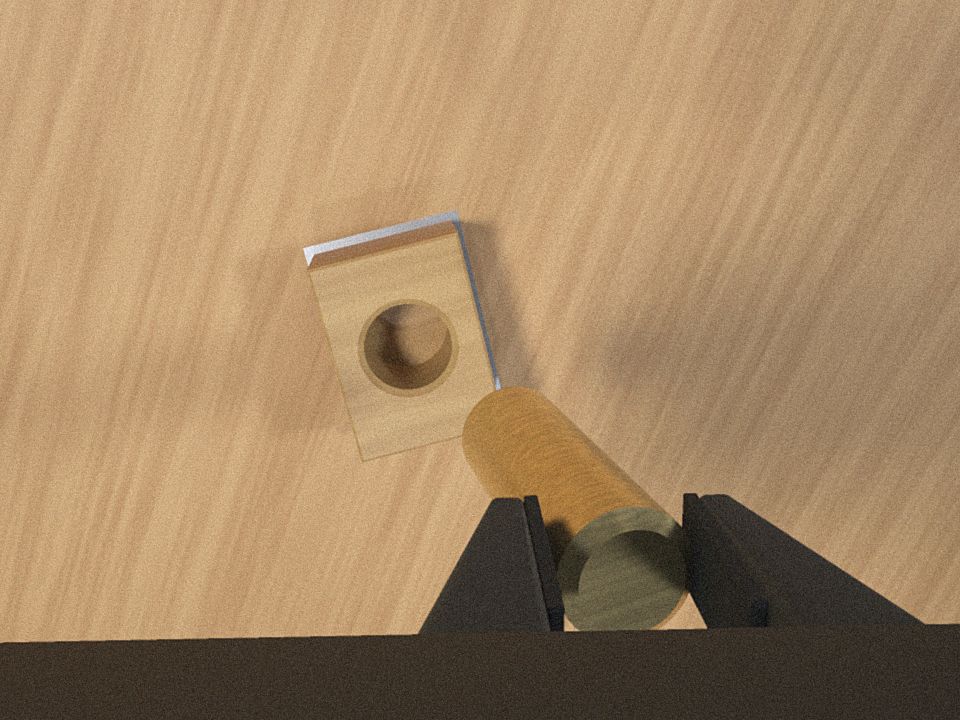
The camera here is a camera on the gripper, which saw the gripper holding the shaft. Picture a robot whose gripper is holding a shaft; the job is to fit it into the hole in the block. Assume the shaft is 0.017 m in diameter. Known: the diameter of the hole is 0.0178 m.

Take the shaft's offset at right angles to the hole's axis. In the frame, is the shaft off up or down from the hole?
down
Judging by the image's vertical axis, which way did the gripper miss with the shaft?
Down
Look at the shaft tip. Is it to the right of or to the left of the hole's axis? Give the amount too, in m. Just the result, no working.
right, 0.016 m
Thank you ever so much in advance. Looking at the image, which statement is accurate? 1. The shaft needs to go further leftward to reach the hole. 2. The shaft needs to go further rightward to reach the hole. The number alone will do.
1
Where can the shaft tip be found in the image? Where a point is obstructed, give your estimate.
(509, 432)
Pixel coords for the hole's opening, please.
(408, 348)
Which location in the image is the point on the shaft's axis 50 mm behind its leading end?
(614, 560)
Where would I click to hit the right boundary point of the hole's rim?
(452, 347)
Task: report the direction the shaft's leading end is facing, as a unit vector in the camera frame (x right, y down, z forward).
[-0.22, -0.24, 0.95]
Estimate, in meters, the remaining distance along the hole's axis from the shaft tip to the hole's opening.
Can't tell exactly from nearly end-on: probably 0.027 to 0.049 m. A side view would settle it.
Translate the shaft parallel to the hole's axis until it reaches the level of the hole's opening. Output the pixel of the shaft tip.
(486, 370)
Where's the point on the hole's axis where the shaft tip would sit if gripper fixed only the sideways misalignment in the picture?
(413, 406)
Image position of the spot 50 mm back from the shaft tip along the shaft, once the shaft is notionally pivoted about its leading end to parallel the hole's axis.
(559, 564)
